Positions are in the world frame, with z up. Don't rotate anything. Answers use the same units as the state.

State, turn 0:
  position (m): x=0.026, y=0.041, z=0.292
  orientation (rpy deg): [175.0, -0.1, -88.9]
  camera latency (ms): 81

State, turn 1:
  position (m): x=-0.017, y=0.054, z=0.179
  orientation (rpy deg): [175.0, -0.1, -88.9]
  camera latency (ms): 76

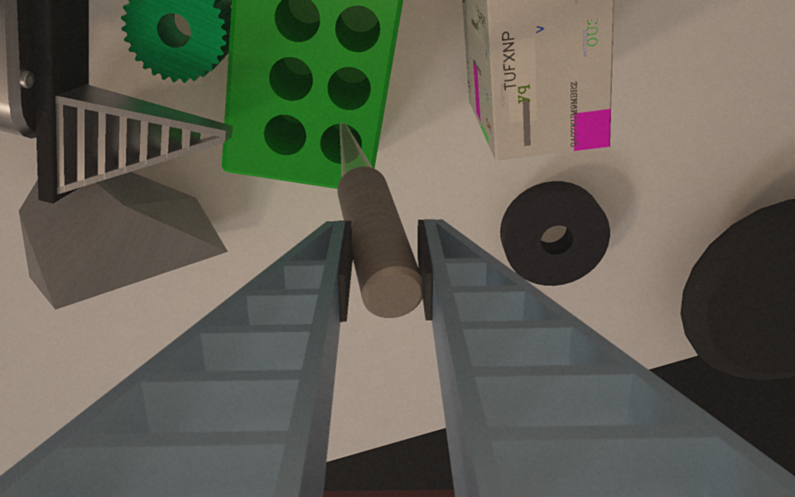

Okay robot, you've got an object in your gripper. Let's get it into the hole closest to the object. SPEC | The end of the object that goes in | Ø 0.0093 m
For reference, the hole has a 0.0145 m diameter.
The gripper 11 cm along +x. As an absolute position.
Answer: x=0.093, y=0.054, z=0.179

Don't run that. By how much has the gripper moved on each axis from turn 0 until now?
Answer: x=-0.043, y=0.013, z=-0.113
